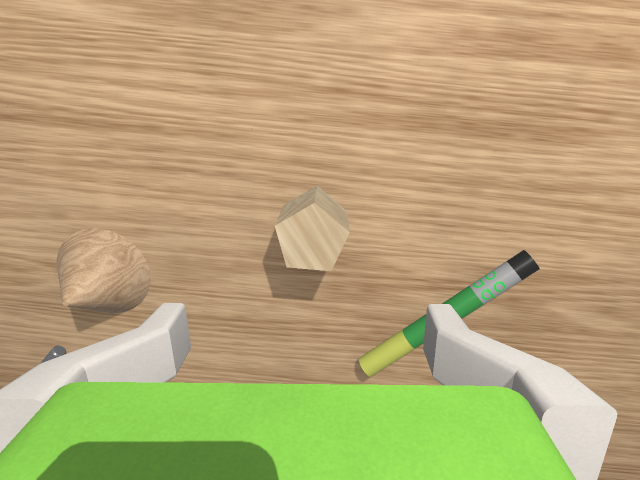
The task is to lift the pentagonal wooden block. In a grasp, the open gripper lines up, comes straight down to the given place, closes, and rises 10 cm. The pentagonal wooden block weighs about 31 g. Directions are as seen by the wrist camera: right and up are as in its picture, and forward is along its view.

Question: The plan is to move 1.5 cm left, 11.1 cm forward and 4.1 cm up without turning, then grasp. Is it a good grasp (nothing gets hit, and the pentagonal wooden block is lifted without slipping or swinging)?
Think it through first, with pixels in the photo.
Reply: Open fingertips: (221, 225) and (356, 225)
Their height above the table: 1.8 cm
Way in: clear.
The fingers overlap it by 2.4 cm from their tips.
Width at the pads: 4.2 cm
Once gripped, the pads press on it head-on.
Weight: about 31 g
Center of mass: (312, 228), 0.2 cm horizontally from the middle of where it's gripped
The pads can hold that.
Answer: Yes.
